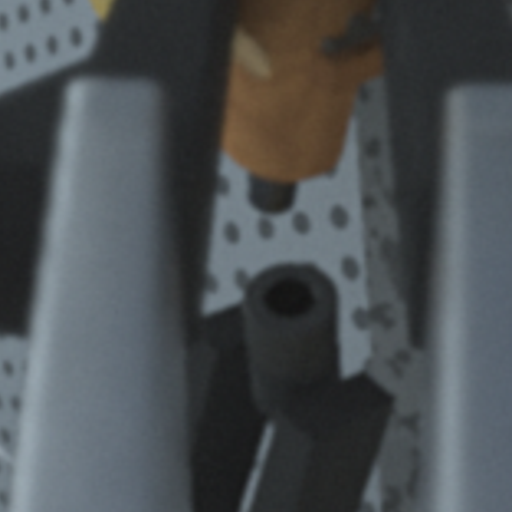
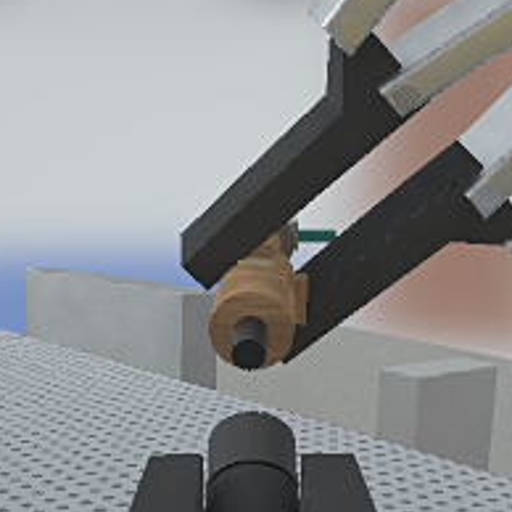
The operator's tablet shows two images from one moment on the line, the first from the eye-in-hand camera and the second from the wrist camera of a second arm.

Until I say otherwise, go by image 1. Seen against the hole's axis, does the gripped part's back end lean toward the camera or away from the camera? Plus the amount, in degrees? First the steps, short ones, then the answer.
If it were straight, the gripped part would be seen about 43° from end-on
It's seen about 48° from end-on
Its back end leans 48 - 43 = 5° away from the camera, so its tip points toward the camera
Answer: Away, 5°

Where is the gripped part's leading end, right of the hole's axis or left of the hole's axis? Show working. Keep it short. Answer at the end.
Tip at [270, 199], hole at [290, 296]
Gap along the axis ≈ 20.1 mm
Pushed straight in, it lands at [279, 300]
Its miss has a component of 11.4 px left
Scale that way ≈ 7.53 px/mm
Offset = 11.4 / 7.53 = 1.5 mm
Answer: Left

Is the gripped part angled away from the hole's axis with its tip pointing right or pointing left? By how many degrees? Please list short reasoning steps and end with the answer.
Tip at [270, 199]
20 mm back along its center line: [294, 67]
If it were straight, that would be at [261, 76]
The difference has a component of 33.6 px right
At about 9.05 px/mm, that's 33.6 / 9.05 = 3.7 mm
Its back end leans asin(3.7 / 20) = 11° that way, so its tip points left
Answer: Left, 11°

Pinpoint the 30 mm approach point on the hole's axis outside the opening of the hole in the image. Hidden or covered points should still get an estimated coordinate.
[279, 138]

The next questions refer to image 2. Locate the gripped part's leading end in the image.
[248, 355]

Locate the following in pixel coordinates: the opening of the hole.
[252, 443]

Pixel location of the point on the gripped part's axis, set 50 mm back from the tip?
[260, 256]

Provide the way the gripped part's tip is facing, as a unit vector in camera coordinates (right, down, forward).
[-0.04, 0.52, -0.85]

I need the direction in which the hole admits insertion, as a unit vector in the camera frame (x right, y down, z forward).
[0.01, 0.68, -0.74]

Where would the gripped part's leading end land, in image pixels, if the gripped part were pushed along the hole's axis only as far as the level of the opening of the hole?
[248, 436]
